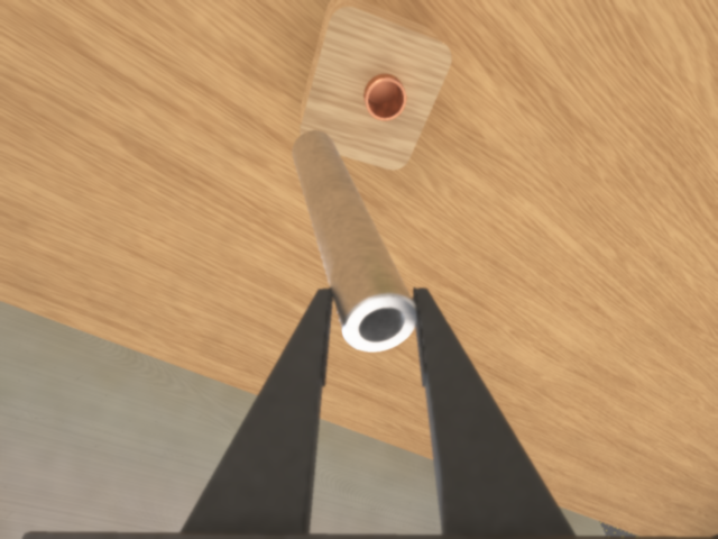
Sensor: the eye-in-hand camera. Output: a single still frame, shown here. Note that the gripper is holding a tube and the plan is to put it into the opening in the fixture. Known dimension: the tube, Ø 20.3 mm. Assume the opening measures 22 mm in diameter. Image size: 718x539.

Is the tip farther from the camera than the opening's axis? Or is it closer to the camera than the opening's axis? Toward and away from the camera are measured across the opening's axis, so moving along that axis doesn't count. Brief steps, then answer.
Tip at (314, 151), opening at (386, 100)
Gap along the axis ≈ 74.5 mm
Pushed straight in, it lands at (313, 100)
Its miss has a component of 17.0 px closer to the camera
Scale that way ≈ 1.69 px/mm
Offset = 17.0 / 1.69 = 10.1 mm
Answer: Closer
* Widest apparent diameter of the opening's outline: 38 px
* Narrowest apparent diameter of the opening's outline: 35 px
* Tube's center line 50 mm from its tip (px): (333, 202)
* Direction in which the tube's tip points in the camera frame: [-0.23, -0.59, 0.78]
